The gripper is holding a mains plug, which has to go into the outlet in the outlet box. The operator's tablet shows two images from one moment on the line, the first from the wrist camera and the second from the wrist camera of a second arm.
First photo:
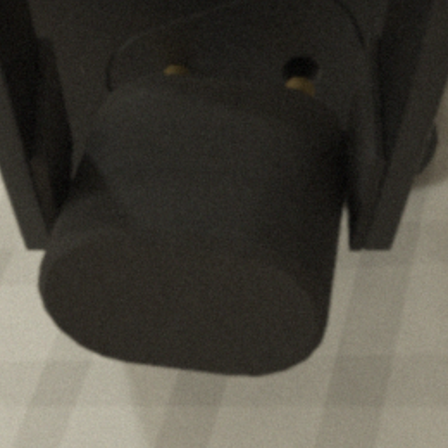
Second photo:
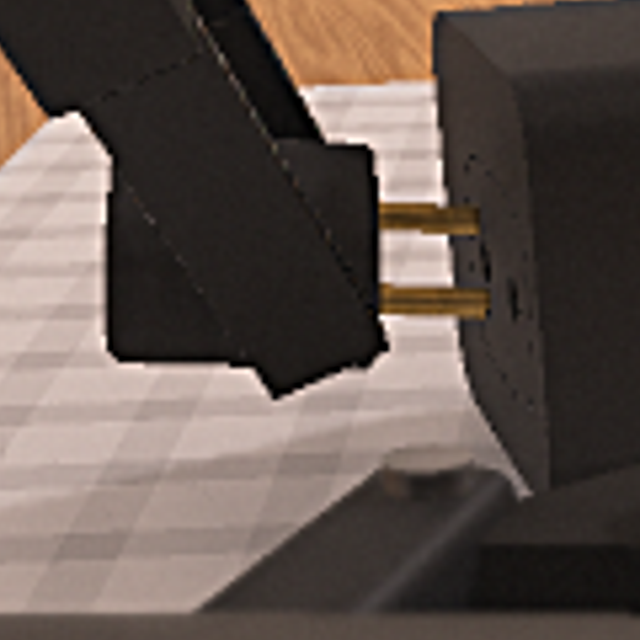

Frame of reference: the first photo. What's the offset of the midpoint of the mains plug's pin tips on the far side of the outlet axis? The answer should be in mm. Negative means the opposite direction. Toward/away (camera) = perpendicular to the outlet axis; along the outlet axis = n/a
-3.1
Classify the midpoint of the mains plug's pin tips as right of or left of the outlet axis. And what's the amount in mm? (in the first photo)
0.8 mm left
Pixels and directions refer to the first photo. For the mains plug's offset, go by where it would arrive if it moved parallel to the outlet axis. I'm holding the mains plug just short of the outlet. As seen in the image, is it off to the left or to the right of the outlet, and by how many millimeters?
To the left, 0.8 mm
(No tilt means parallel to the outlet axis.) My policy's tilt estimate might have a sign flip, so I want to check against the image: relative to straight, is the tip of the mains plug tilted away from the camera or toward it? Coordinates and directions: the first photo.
The tip is tilted away from the camera.
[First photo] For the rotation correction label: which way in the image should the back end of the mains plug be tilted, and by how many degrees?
Right, 8.9°
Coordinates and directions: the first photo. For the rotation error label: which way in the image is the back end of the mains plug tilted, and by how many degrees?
Left, 8.9°
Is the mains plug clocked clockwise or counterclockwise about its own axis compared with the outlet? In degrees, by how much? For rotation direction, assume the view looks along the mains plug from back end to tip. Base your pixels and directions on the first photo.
22.1° clockwise
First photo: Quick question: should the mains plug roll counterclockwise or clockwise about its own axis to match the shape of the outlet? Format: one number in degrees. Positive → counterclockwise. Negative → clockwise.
+22.1
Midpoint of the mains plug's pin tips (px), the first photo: (238, 81)
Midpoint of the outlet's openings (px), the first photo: (244, 89)
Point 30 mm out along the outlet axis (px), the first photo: (247, 225)
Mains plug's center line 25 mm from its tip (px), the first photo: (212, 181)
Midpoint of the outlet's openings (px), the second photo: (499, 280)
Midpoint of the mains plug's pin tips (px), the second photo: (484, 261)
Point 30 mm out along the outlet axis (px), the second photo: (289, 306)
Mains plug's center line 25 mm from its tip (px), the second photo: (306, 253)
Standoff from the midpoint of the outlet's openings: 2.0 mm
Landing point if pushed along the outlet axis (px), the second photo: (497, 259)
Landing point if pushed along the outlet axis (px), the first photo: (238, 73)
